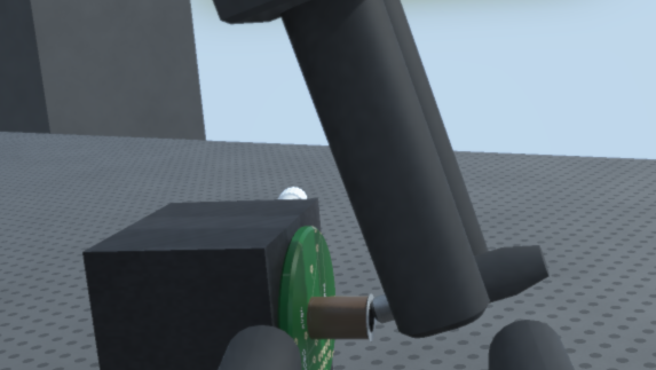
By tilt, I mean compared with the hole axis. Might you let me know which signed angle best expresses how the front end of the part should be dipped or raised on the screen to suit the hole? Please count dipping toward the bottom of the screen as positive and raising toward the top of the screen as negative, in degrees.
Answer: -15°

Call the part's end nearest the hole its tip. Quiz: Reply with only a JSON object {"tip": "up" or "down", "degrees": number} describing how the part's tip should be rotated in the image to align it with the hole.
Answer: {"tip": "up", "degrees": 15}

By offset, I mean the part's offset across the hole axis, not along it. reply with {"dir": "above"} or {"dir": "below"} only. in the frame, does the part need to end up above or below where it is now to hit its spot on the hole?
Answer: {"dir": "below"}

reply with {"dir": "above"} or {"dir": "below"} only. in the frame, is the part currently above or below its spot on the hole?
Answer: {"dir": "above"}

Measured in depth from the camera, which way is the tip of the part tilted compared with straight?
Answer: Away from the camera

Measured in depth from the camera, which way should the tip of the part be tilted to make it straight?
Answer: Toward the camera
